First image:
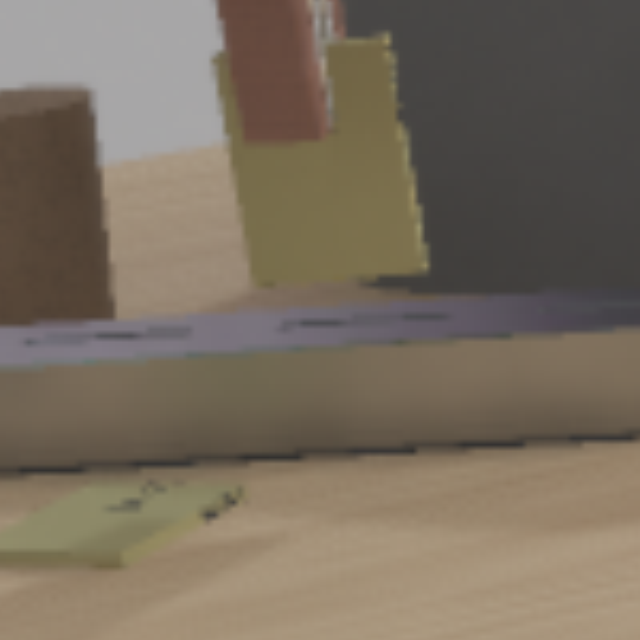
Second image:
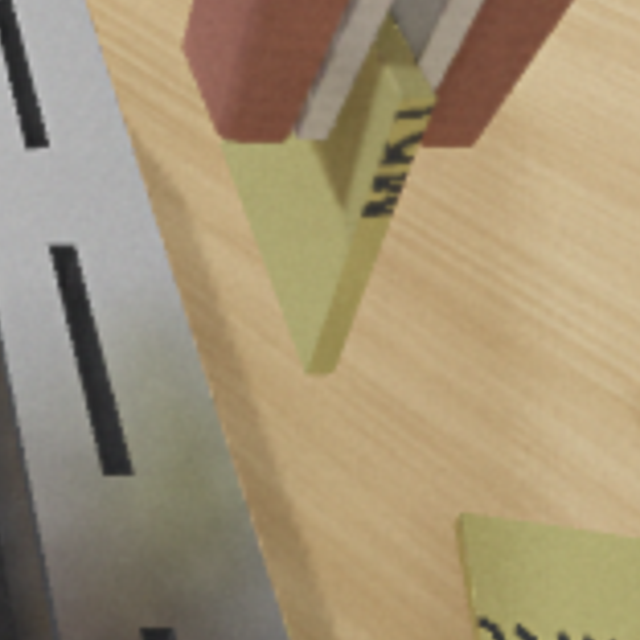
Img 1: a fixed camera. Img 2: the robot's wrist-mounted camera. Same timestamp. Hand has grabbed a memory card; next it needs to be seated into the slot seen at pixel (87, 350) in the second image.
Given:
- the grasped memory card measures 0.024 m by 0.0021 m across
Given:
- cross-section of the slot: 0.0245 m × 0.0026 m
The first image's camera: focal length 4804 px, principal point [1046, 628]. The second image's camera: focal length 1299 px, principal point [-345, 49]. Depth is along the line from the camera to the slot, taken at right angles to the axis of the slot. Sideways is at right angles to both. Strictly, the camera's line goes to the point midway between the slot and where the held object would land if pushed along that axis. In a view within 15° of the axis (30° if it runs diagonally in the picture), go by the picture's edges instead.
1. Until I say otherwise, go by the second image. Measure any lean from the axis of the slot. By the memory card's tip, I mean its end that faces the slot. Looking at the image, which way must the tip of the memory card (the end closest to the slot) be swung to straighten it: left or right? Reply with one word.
left

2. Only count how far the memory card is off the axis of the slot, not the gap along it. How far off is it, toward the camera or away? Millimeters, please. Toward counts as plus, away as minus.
-8.6 mm

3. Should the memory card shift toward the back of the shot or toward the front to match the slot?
Toward the front

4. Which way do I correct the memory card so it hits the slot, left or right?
left

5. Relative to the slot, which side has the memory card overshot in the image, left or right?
Right

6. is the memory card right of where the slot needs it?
yes

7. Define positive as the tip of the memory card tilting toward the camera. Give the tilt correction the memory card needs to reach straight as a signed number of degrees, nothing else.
3.8
